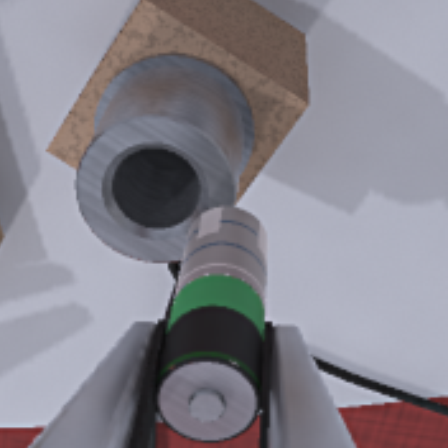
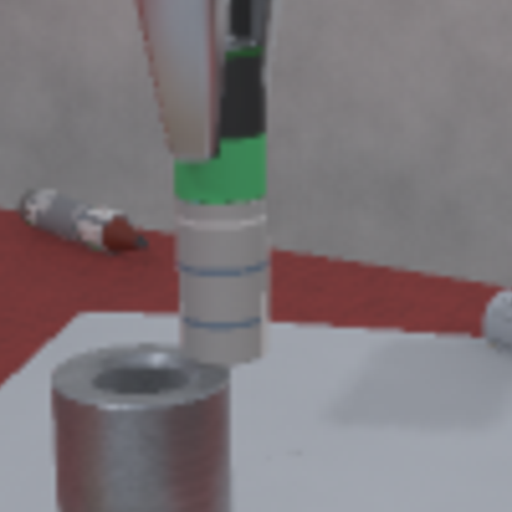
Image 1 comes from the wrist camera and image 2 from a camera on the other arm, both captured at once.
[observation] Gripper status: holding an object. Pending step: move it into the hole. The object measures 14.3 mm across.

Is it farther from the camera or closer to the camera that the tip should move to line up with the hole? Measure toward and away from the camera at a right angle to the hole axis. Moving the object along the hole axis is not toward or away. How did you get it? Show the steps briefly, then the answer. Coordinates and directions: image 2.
Image 2: tip at [224, 352], hole at [140, 372]
Image 1: tip at [227, 242], hole at [155, 192]
Let g be the gap along the axis, d the offset away from image 2's camera, and s the offset to the right in image 2
s ≈ 13.4 mm
In image 2 it looks 2.9 mm out along the axis: 0.94 g + 0.34 d - 0.01 s = 2.9
In image 1 it looks 14.7 mm across the axis (right is positive): 0.76 d + 0.65 s = 14.7
Solving: g = 0.4 mm, d = 7.9 mm
So: Closer
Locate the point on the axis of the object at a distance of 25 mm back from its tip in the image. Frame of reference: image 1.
[218, 311]
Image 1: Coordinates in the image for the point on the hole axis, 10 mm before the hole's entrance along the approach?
[147, 216]
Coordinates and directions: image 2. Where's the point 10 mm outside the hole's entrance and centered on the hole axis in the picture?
[139, 311]
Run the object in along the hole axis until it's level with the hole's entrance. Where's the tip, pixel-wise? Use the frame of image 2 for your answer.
[224, 354]
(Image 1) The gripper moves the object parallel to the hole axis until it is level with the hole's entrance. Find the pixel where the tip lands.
[227, 241]
